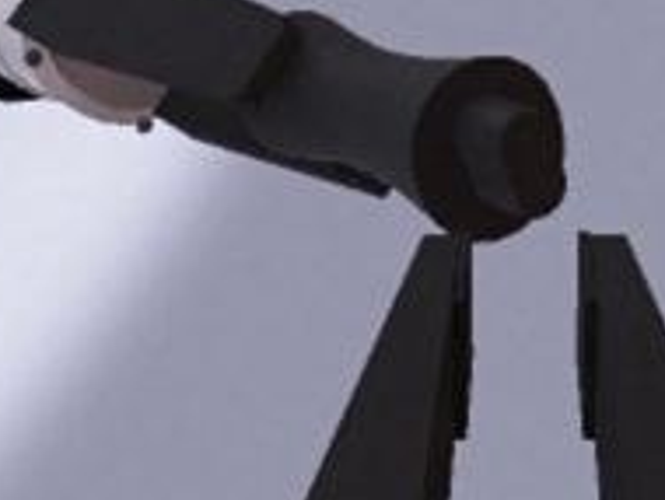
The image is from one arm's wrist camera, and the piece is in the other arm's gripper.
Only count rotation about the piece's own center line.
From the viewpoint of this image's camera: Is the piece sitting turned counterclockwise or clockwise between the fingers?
Clockwise
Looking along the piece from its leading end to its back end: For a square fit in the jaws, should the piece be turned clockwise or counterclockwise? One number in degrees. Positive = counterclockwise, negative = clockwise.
30
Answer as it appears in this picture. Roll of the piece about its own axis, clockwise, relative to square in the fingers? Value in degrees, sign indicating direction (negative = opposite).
30
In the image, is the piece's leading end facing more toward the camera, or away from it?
Toward
